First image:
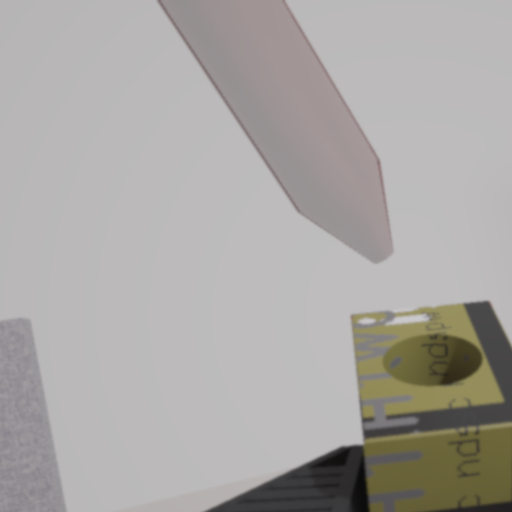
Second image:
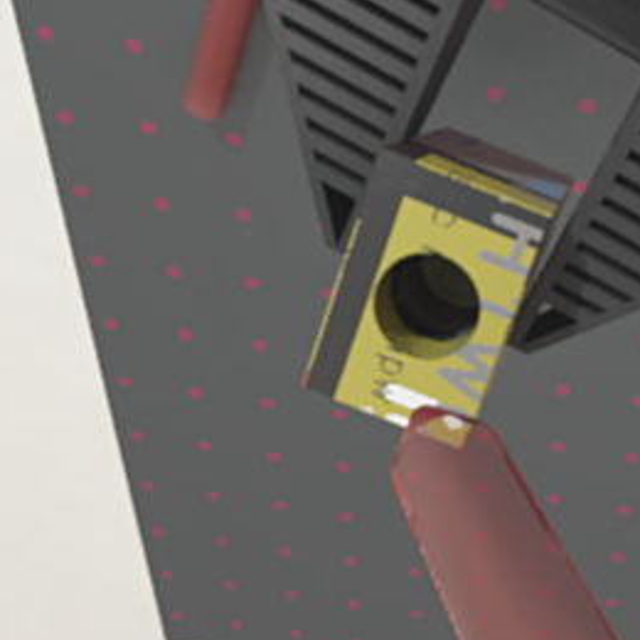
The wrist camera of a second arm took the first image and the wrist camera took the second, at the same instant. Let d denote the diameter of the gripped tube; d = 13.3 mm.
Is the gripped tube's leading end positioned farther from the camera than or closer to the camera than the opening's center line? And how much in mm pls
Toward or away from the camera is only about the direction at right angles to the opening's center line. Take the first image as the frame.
farther, 10 mm

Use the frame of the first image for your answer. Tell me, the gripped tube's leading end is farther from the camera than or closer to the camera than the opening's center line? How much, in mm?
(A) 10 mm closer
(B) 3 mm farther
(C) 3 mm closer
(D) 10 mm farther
D

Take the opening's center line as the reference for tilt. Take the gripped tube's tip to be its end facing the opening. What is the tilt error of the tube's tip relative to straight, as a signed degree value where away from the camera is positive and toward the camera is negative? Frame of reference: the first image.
-4°

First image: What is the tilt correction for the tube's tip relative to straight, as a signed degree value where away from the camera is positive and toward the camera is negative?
+4°

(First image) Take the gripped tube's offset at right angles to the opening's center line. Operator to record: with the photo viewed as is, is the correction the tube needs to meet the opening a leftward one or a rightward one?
Rightward

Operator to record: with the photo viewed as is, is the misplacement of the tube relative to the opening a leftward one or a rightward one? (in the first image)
Leftward

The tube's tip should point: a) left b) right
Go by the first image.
a

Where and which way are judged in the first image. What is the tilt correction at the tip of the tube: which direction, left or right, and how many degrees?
Left, 27°
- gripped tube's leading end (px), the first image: (383, 257)
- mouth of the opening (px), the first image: (432, 358)
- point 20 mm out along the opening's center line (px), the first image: (426, 221)
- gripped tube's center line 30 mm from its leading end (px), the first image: (262, 65)
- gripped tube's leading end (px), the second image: (423, 416)
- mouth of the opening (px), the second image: (426, 306)
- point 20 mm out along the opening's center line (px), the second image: (398, 338)
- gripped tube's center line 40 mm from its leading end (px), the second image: (523, 613)
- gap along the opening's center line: 12 mm
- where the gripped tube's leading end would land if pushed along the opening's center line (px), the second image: (437, 393)
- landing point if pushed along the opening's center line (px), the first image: (388, 327)
